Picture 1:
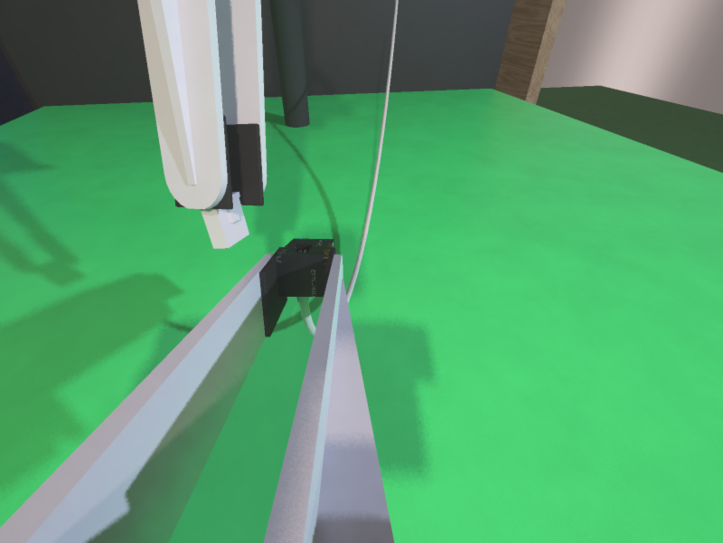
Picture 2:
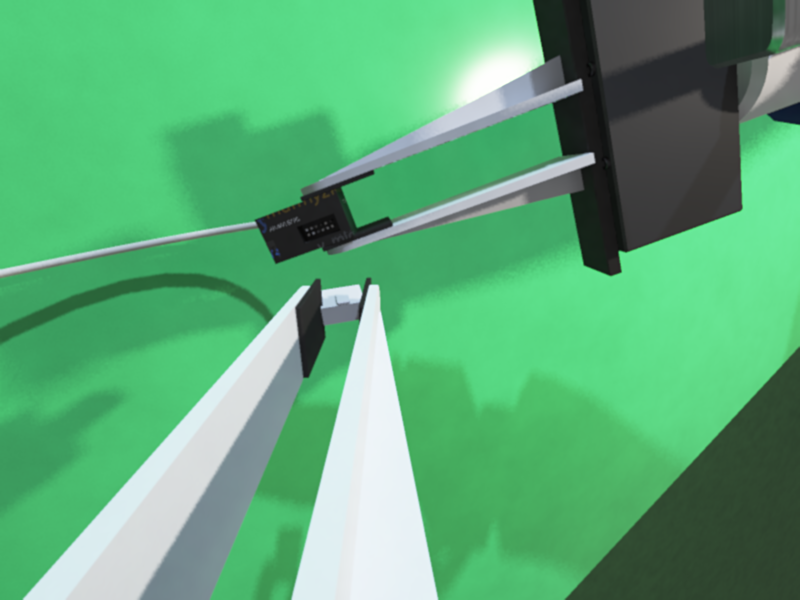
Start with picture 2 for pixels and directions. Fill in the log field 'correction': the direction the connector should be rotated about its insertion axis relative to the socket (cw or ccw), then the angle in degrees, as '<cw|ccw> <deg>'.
ccw 14

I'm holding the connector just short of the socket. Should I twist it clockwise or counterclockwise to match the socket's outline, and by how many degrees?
Counterclockwise, 14 degrees.

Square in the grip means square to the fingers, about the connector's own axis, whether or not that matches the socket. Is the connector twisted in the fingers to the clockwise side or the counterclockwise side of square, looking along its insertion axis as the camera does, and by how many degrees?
the counterclockwise side, 4 degrees

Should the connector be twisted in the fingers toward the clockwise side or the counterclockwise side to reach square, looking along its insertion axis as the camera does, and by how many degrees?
the clockwise side, 4 degrees

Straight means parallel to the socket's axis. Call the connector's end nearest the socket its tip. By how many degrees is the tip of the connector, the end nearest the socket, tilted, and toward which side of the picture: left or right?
12° to the left

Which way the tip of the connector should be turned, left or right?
It should be turned to the right.

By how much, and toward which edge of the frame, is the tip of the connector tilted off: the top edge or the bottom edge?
5° toward the top edge

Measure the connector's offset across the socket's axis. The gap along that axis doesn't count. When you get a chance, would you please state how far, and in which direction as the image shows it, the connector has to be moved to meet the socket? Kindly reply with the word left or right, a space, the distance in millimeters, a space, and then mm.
left 7.7 mm

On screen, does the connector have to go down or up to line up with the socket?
Up

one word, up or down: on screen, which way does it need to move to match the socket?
up
